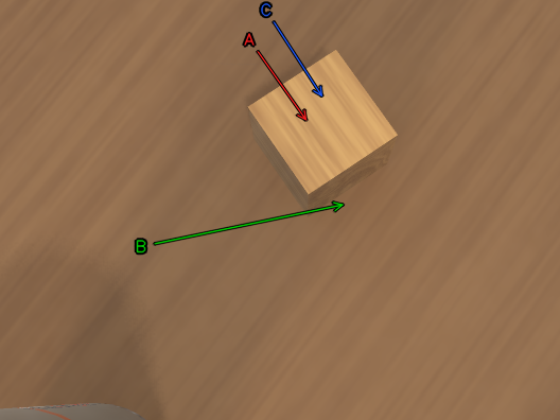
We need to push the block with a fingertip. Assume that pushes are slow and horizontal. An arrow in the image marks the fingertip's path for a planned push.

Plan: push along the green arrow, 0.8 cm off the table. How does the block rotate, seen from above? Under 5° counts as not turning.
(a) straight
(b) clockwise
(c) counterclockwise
c
